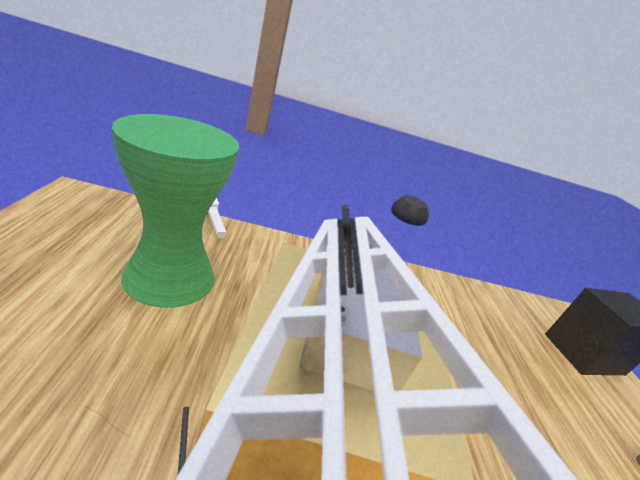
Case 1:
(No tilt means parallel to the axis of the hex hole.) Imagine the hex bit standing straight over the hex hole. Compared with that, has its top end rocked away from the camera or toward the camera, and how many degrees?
Toward the camera, 8 degrees.
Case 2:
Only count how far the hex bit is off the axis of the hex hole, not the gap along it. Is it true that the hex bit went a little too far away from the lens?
Yes
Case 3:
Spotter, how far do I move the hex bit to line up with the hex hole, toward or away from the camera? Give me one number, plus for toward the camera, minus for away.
+3.0 mm
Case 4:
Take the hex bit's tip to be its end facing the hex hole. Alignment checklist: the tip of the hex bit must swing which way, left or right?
left
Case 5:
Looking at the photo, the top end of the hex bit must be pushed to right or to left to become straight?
right
